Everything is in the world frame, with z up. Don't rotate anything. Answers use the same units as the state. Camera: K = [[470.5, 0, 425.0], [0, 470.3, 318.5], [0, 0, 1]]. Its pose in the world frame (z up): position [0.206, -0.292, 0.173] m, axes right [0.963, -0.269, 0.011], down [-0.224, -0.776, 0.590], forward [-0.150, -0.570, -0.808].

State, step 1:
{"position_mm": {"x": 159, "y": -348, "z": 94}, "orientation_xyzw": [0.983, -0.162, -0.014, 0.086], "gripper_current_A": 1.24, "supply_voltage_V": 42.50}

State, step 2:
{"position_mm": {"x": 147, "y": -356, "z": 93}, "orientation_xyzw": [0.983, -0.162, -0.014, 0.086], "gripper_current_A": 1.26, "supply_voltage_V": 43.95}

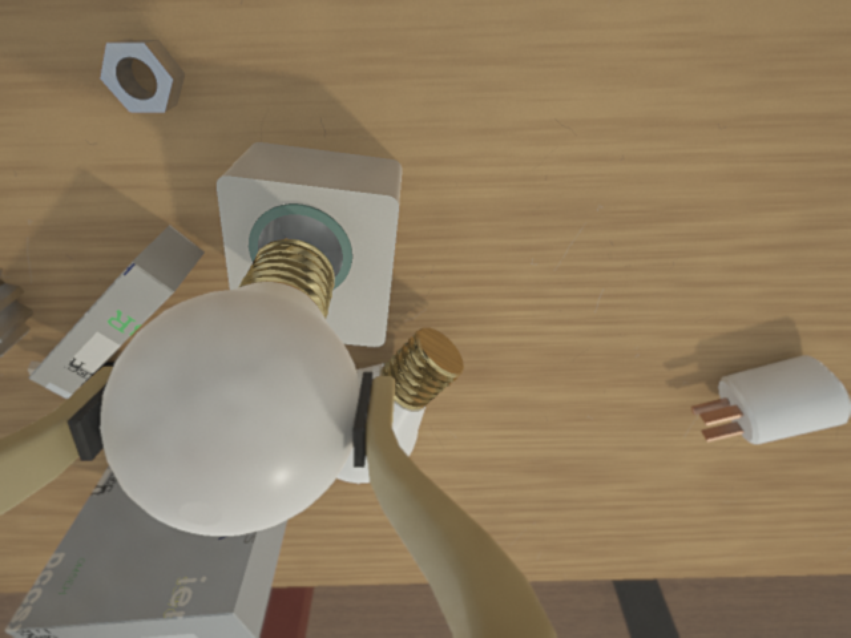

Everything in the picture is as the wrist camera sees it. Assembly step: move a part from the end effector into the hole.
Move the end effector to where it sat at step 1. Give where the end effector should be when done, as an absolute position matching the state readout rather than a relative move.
{"x": 159, "y": -348, "z": 94}
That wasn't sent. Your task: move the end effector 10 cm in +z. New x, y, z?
{"x": 147, "y": -356, "z": 193}
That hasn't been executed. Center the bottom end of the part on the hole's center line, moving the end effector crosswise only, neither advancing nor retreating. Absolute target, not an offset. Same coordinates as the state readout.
{"x": 149, "y": -353, "z": 93}
